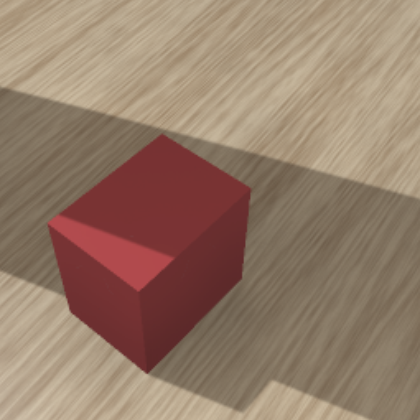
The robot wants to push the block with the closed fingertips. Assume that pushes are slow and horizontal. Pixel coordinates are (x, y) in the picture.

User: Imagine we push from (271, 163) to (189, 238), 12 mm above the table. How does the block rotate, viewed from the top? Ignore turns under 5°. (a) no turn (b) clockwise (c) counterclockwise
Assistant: a
